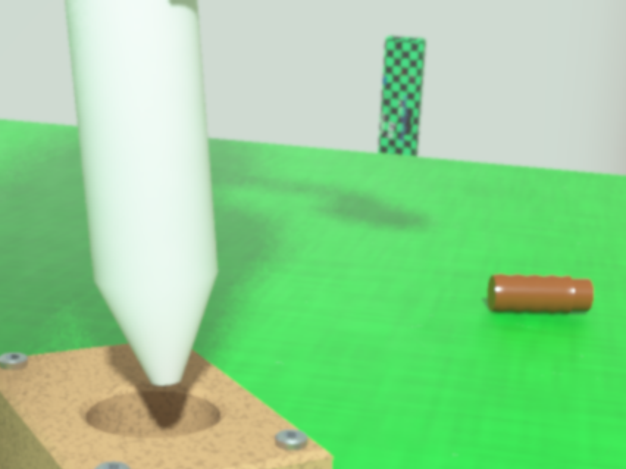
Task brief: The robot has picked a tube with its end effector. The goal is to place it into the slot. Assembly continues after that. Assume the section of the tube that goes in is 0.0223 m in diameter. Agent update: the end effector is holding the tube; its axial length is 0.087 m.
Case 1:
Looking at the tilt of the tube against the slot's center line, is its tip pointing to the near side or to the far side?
near side
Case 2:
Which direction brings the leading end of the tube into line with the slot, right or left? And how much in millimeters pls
2.2 mm left
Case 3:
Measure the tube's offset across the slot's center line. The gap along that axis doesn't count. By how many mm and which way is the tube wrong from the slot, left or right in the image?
2.2 mm right
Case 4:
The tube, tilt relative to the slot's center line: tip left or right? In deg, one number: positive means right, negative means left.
5
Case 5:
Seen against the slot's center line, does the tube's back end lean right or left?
left
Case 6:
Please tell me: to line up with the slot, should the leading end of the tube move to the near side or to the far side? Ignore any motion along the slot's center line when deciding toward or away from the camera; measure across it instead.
far side
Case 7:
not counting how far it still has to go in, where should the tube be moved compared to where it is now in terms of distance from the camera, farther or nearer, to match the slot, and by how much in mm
farther, 2.1 mm
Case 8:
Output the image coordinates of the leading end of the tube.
x=165, y=380
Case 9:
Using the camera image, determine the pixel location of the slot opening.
x=154, y=409
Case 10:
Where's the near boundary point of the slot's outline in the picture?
x=153, y=435
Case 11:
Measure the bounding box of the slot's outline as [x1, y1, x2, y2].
[85, 385, 220, 435]
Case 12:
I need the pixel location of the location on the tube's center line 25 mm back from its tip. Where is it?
x=154, y=247
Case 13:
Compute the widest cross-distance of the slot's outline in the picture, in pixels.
135
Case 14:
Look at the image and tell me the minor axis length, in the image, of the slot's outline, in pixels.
50
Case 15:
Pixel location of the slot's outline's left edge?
x=85, y=409
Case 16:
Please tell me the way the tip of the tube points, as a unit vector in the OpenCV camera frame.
[0.04, 0.97, 0.26]
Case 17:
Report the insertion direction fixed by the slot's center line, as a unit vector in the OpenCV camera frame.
[-0.06, 0.94, 0.33]
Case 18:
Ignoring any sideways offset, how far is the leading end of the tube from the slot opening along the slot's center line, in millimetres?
6.6 mm
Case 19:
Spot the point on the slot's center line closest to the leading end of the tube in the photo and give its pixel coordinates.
x=154, y=376
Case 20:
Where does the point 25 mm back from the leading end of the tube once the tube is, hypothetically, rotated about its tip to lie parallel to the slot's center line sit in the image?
x=166, y=250
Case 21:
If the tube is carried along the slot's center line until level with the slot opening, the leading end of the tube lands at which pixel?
x=165, y=413
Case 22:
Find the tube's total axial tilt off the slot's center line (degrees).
7
